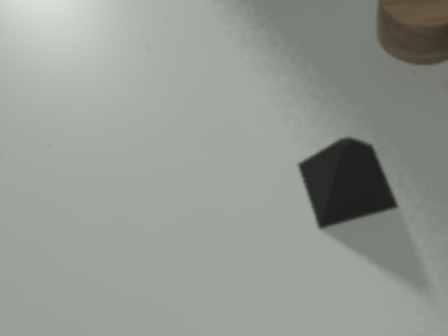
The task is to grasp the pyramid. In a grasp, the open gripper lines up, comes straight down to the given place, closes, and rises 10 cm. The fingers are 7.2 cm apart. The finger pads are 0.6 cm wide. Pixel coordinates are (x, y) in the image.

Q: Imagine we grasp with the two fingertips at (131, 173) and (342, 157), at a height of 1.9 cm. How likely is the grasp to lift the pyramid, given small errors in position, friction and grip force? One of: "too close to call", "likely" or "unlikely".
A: unlikely
